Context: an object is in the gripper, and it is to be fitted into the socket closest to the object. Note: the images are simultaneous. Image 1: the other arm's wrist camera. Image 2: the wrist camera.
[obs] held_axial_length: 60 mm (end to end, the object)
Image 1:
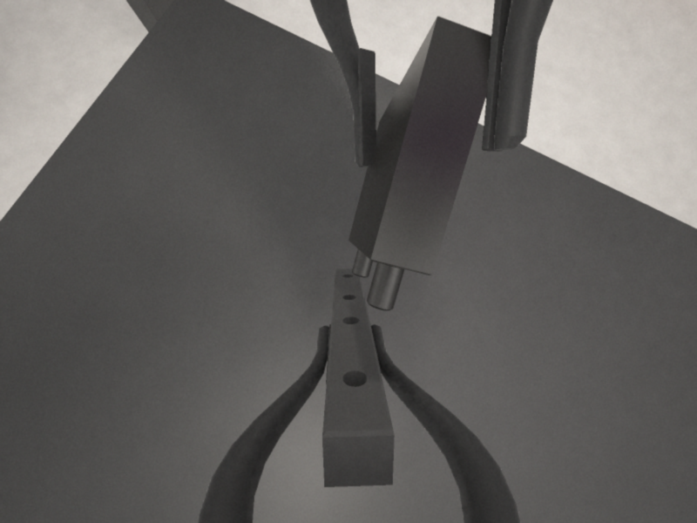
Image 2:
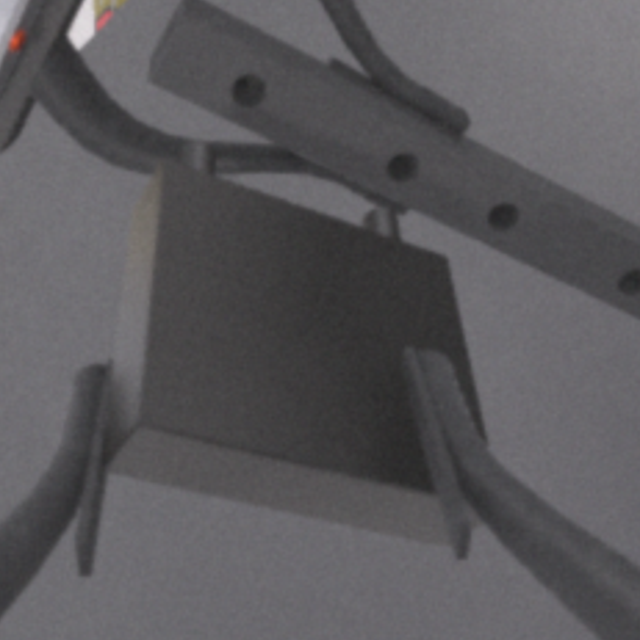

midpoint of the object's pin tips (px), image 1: [367, 287]
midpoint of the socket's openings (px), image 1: [352, 344]
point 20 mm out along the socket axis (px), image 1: [352, 293]
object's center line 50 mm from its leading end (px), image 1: [411, 127]
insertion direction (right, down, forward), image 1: [0.01, 0.97, 0.25]
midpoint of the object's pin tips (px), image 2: [292, 186]
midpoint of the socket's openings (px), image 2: [328, 130]
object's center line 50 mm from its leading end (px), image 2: [305, 428]
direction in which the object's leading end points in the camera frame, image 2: [-0.01, -0.69, 0.72]
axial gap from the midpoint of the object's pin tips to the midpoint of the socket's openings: 25.1 mm
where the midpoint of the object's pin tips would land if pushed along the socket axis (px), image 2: [282, 130]
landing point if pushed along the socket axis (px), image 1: [367, 357]
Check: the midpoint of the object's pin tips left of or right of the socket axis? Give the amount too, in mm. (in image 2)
left, 9.5 mm
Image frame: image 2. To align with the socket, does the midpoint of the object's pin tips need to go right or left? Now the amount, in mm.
right, 9.5 mm
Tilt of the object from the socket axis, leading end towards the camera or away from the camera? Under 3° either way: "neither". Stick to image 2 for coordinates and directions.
towards
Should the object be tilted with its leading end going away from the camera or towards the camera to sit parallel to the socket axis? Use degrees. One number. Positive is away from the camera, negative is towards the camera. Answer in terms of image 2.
15.8
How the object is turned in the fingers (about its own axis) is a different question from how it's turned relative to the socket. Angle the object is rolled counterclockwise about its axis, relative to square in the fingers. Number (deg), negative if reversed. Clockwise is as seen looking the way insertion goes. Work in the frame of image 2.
-27.4
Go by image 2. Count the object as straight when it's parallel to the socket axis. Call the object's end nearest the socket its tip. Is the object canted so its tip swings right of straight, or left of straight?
Right
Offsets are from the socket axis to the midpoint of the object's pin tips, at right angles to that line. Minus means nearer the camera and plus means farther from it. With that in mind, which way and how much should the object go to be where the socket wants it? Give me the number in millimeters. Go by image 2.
+2.4 mm
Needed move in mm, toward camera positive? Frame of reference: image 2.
-2.4 mm
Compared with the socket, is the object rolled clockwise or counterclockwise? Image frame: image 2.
counterclockwise
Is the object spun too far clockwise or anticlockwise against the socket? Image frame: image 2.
anticlockwise
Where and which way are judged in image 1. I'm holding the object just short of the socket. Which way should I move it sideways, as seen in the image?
Left.
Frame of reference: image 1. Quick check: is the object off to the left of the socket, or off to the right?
It's off to the right.
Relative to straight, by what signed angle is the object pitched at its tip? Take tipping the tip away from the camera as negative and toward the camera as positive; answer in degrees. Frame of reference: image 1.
+7.4°
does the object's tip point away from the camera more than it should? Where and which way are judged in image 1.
no
